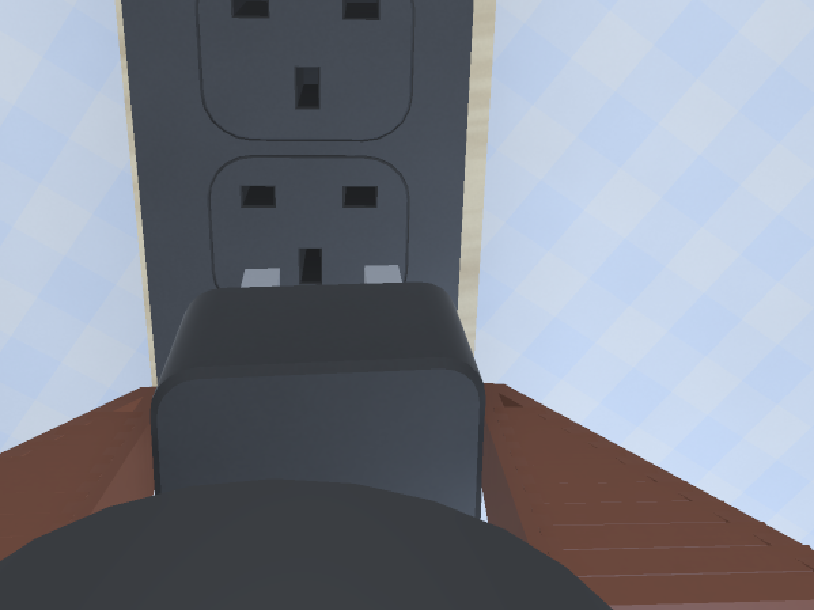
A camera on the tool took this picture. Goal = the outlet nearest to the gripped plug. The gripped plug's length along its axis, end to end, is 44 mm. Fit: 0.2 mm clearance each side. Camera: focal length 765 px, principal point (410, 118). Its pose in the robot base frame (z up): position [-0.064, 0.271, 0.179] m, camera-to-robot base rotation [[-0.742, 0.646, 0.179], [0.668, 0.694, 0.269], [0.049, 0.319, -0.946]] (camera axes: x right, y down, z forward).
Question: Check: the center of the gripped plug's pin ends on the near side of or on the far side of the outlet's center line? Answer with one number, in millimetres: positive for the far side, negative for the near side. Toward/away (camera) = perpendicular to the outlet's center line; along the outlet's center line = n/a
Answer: 4.1
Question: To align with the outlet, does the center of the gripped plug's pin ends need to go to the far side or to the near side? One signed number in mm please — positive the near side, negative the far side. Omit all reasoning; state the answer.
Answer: 4.1
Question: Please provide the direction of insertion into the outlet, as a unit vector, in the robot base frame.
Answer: [0.00, 0.00, -1.00]
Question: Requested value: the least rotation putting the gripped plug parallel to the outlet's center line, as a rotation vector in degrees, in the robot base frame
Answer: [-2, 7, 0]
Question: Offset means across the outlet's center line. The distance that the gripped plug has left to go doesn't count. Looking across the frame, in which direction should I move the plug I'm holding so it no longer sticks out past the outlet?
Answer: To the left.
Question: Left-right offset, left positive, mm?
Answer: -4.9 mm
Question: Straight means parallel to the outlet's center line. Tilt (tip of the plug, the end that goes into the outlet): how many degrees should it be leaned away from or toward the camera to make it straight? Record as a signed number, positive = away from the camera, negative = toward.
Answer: -7°
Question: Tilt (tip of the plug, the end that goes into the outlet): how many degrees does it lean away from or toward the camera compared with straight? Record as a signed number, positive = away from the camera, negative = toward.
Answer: 7°
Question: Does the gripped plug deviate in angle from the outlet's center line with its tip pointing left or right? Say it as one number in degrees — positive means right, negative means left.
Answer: -3
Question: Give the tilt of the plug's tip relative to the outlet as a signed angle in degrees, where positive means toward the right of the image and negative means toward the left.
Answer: -3°
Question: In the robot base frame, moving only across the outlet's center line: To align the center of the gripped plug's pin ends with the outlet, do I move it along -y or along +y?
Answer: -y
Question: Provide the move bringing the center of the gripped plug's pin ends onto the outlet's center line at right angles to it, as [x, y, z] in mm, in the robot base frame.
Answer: [-0.1, -6.4, 0.0]
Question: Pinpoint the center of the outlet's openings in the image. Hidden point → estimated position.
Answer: (309, 236)
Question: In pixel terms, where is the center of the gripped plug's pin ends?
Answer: (322, 322)
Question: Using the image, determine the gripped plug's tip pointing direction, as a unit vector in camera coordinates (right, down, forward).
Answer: [-0.11, -0.21, 0.97]
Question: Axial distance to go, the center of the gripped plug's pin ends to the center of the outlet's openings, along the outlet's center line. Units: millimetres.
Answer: 26.3 mm
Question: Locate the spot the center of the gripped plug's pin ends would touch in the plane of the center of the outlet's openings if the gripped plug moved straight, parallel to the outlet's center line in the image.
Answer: (329, 255)
